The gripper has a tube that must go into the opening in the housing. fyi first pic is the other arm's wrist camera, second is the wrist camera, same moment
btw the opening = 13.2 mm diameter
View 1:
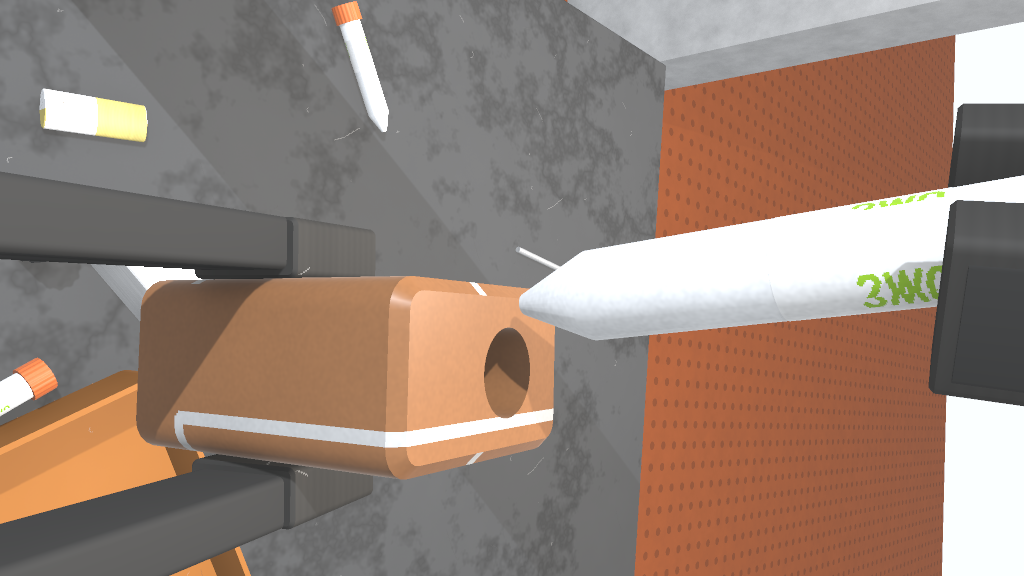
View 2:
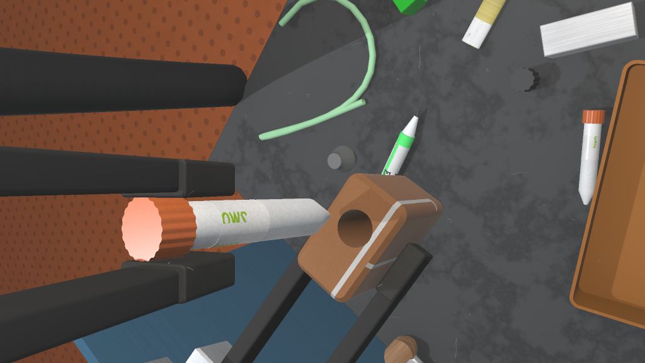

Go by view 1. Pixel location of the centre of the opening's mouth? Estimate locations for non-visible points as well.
(508, 372)
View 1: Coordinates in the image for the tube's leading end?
(524, 304)
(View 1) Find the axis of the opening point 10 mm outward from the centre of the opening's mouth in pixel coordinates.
(570, 376)
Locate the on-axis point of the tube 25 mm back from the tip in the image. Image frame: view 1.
(691, 281)
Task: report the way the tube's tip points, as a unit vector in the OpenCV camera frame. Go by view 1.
[-0.82, 0.12, 0.56]
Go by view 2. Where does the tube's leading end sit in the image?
(326, 215)
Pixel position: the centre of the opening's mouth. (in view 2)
(354, 228)
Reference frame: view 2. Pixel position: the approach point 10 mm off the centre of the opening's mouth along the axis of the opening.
(342, 230)
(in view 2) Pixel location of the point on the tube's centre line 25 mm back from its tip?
(279, 218)
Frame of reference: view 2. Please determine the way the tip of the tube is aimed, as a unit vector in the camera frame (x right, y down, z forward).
[0.58, 0.01, 0.82]
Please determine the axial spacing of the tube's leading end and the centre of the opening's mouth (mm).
3.6
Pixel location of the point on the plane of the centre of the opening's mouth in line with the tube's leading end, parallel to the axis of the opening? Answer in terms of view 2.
(331, 215)
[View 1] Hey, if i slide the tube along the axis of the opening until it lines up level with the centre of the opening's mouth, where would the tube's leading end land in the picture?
(503, 304)
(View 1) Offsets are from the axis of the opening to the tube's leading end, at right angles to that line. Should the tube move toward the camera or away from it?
away
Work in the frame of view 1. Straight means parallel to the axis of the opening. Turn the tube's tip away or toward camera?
toward
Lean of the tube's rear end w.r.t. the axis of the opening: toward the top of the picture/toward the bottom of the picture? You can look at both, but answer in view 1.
Up
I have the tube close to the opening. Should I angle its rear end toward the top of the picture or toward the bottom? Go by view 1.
Bottom
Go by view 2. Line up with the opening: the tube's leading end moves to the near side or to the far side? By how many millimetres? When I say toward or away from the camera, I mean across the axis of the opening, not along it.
8.2 mm to the near side
